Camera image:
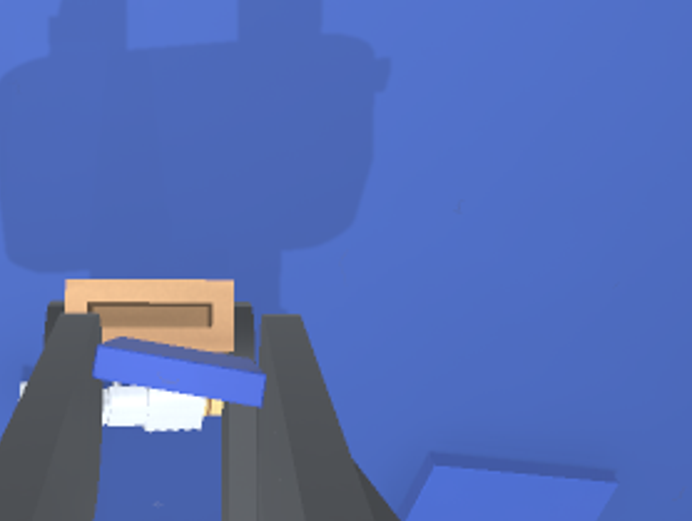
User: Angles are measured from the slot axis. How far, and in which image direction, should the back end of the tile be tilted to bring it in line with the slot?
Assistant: 2° to the right
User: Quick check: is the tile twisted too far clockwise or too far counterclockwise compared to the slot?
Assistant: clockwise
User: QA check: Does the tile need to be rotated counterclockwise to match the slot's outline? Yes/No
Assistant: Yes
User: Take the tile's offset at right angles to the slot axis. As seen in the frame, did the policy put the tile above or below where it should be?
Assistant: Below
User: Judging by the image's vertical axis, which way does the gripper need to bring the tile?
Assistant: Up
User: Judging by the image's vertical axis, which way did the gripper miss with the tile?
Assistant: Down
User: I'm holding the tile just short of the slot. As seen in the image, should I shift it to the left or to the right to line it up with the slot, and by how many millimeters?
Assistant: To the left, 5.2 mm
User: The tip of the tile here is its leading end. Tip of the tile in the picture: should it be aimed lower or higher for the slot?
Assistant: lower
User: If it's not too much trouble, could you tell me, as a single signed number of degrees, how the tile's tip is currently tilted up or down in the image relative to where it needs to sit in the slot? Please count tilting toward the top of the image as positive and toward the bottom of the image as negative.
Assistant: +2°
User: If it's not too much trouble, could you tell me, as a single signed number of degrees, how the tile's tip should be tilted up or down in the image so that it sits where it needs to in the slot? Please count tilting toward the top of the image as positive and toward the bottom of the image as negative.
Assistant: -2°
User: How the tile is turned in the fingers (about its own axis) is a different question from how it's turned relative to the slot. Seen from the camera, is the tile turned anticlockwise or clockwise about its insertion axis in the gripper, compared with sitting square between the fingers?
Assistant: Clockwise
